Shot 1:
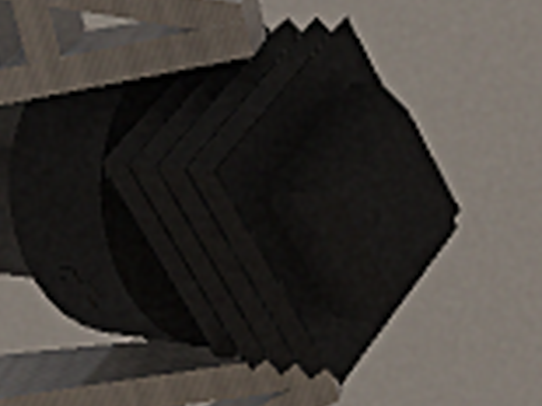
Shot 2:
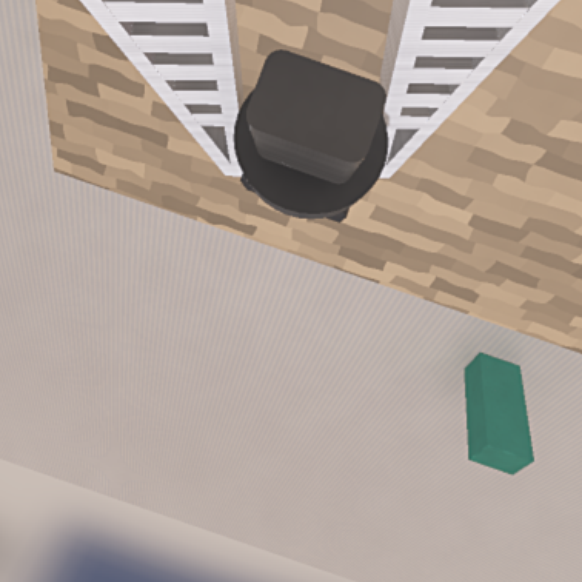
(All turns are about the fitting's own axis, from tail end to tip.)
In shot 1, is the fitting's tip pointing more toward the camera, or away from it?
Toward

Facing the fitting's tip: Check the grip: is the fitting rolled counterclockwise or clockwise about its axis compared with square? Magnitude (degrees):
Counterclockwise, 19°

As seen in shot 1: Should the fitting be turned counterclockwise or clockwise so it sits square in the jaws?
Clockwise

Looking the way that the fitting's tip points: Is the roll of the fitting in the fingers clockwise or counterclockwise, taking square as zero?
Clockwise

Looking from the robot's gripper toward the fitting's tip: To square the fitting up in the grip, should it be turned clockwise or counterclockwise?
Counterclockwise

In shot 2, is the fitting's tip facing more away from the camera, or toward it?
Away
